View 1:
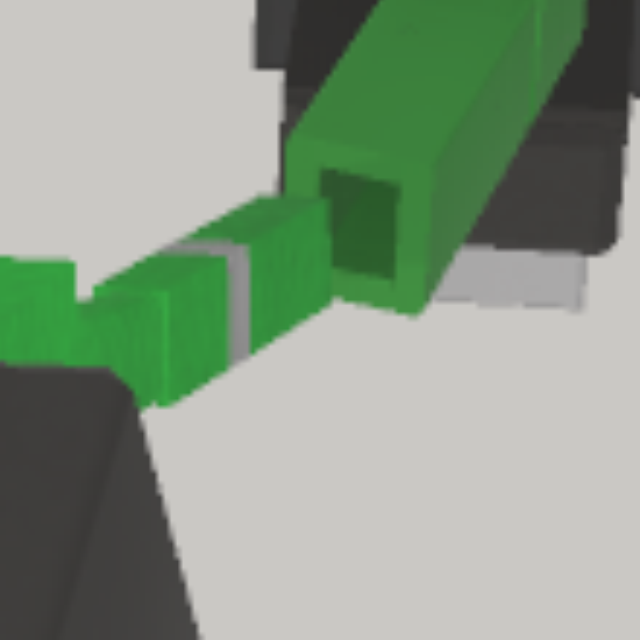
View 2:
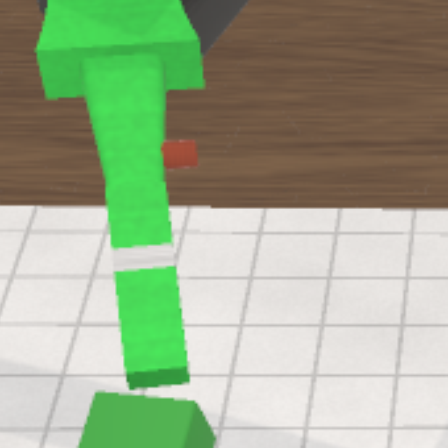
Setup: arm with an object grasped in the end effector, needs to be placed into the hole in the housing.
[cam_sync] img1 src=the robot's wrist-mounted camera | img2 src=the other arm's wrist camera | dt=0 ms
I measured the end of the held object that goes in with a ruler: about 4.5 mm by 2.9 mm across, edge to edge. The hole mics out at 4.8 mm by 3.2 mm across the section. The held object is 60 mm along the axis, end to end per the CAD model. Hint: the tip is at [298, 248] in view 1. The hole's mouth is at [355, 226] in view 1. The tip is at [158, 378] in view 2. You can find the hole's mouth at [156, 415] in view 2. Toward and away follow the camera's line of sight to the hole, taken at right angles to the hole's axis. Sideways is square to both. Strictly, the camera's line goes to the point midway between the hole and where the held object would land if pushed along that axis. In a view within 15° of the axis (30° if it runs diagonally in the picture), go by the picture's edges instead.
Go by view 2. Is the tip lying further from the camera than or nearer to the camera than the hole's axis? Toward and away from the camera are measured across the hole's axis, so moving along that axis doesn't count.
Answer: Nearer
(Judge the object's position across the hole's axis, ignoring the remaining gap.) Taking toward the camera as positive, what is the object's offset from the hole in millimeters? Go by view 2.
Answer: 1.5 mm
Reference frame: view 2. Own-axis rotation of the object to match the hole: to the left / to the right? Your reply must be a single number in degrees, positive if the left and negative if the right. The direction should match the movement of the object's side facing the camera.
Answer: 11
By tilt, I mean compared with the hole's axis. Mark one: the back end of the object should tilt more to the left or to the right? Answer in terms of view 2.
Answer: right
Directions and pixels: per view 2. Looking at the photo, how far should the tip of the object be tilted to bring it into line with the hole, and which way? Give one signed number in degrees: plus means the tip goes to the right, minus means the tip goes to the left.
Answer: -19°
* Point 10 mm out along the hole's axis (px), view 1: [271, 362]
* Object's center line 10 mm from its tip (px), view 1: [200, 306]
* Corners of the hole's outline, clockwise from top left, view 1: [320, 170], [396, 186], [390, 282], [314, 266]
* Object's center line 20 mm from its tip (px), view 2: [132, 154]
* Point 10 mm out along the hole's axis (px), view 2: [189, 302]
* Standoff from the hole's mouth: 2.3 mm
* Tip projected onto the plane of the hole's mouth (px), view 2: [150, 405]
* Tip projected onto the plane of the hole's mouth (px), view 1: [317, 217]
